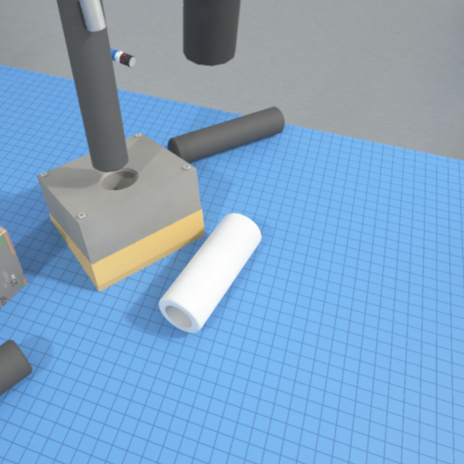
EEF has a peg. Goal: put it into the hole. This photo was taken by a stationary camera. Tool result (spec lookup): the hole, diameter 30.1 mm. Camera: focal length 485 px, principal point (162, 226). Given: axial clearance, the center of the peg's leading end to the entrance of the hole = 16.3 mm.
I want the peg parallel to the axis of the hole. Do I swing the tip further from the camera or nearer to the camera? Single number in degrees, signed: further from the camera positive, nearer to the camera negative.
0.8

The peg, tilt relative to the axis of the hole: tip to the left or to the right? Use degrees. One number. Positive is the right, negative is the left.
-2.5

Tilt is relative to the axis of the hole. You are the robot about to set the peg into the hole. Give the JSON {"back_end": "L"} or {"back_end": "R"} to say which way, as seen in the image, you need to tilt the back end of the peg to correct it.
{"back_end": "L"}

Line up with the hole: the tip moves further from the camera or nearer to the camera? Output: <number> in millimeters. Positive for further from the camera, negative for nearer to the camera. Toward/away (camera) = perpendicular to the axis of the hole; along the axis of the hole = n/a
2.1

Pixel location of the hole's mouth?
(118, 178)

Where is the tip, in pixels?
(110, 164)

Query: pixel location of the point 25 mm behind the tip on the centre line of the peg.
(105, 135)

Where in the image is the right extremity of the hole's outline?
(136, 174)

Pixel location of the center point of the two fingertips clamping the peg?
(83, 22)

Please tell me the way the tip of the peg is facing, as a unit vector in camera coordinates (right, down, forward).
[0.10, 0.80, 0.59]

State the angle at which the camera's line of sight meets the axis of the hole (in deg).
59.2

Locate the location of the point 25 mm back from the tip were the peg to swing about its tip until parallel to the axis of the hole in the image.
(104, 136)

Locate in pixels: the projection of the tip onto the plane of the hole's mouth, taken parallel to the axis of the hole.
(114, 180)
